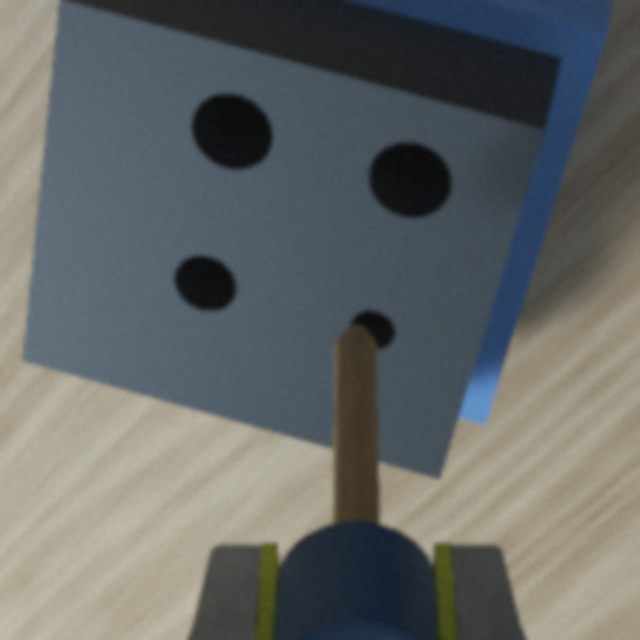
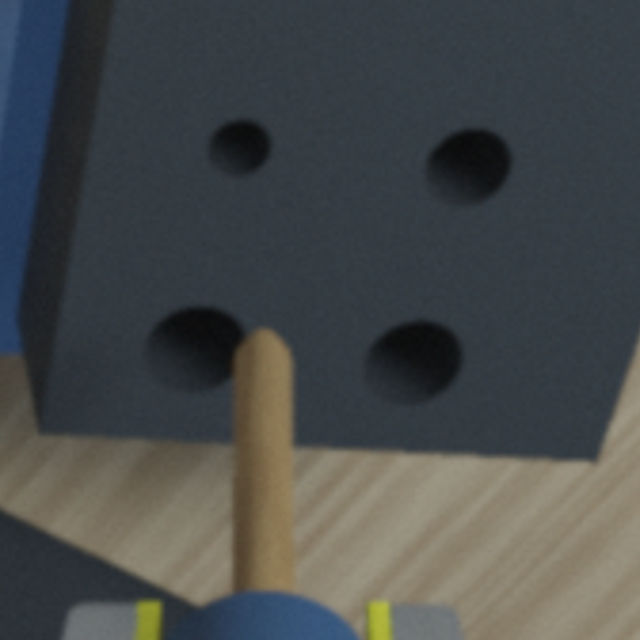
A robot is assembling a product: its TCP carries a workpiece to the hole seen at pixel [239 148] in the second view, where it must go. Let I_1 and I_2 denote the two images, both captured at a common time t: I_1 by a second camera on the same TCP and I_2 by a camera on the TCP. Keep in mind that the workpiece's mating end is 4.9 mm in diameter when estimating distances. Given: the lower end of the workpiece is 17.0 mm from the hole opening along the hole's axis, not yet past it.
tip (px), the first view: [355, 334]
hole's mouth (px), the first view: [372, 330]
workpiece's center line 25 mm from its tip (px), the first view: [356, 463]
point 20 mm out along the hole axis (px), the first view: [341, 418]
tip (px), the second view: [262, 341]
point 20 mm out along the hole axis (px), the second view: [282, 260]
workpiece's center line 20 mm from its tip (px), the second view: [263, 475]
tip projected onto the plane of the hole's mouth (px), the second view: [228, 244]
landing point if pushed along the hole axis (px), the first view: [381, 262]

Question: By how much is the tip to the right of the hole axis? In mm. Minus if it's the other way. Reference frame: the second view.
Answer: -4.0

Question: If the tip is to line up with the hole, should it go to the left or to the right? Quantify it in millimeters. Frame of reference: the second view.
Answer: 4.0 mm right

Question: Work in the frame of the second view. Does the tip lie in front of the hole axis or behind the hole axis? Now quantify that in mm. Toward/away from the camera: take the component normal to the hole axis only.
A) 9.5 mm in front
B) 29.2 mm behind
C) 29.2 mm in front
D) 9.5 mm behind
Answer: D

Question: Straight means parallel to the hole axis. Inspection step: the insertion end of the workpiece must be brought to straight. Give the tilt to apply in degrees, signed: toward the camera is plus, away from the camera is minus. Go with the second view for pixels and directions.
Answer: 3.7°

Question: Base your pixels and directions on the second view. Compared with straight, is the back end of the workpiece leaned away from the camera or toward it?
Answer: Toward the camera

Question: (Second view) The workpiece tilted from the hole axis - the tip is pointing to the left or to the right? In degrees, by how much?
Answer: 10.4° right

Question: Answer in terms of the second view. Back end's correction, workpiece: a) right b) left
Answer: a

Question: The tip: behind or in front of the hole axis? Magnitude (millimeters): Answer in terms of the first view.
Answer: 10.1 mm in front

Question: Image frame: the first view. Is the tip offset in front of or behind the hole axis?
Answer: in front
